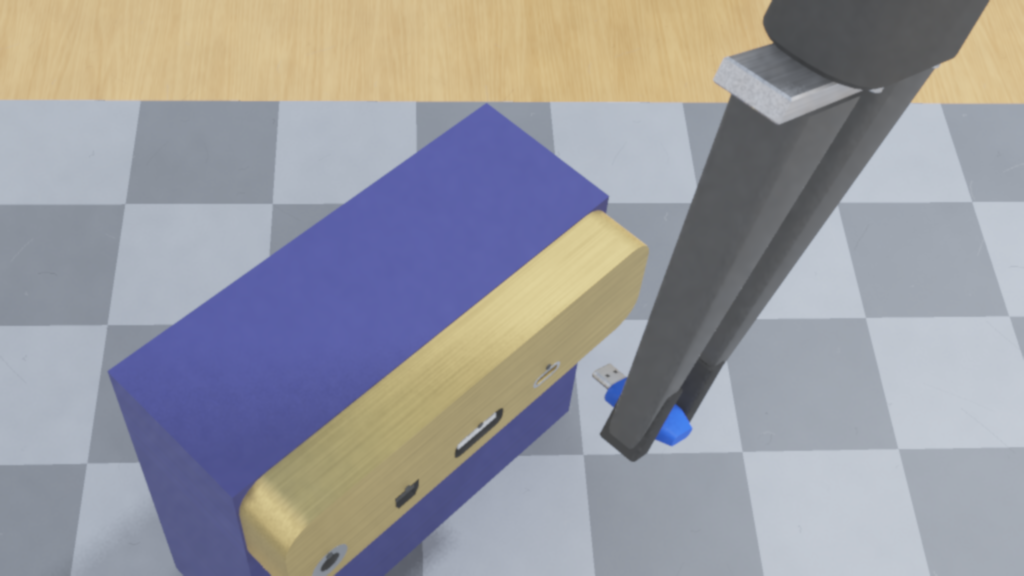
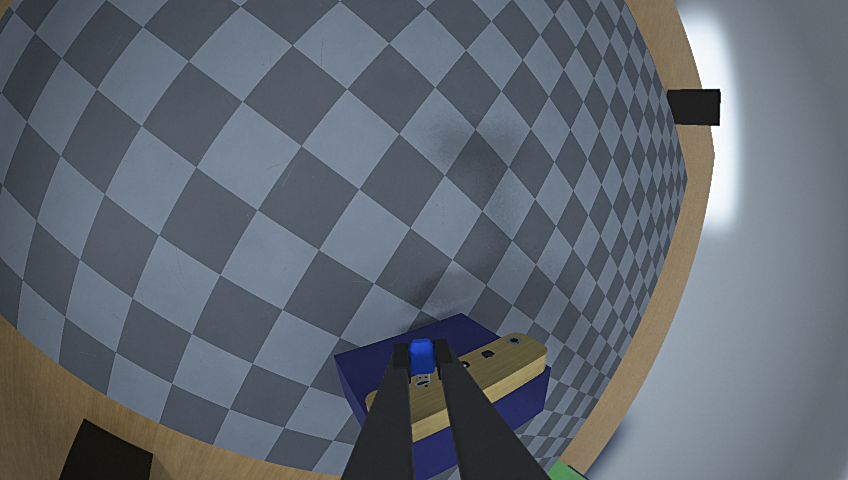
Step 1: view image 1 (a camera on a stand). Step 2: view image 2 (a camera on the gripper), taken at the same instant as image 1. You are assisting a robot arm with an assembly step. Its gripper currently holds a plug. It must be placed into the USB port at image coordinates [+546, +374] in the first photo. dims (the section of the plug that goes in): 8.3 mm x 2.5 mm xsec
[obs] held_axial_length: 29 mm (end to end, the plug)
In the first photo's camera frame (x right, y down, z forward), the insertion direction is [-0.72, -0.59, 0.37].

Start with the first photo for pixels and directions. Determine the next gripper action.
Swing the plug's rear end 2° further from the camera, pivoting on its leading end. Twist it 25° anticlockwise, as seen from its rear end. Shift the plug 10.5 mm toward the bottom of the picture and 8.2 mm further from the camera. Then slide it straight in.
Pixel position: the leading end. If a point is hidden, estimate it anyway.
(600, 369)
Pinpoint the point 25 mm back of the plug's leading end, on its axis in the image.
(670, 428)
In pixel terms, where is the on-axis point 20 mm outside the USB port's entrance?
(600, 419)
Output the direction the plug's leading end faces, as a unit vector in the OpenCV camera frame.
[-0.70, -0.58, 0.40]
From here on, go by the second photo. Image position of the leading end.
(423, 380)
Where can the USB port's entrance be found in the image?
(422, 382)
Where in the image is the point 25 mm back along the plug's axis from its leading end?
(421, 346)
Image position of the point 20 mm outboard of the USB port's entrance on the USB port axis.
(420, 358)
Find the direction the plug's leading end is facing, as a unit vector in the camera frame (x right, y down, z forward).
[0.04, 0.96, 0.28]
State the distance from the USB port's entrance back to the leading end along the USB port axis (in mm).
13.5 mm
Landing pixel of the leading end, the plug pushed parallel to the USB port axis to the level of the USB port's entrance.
(425, 396)
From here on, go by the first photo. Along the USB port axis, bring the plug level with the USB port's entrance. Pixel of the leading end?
(563, 339)
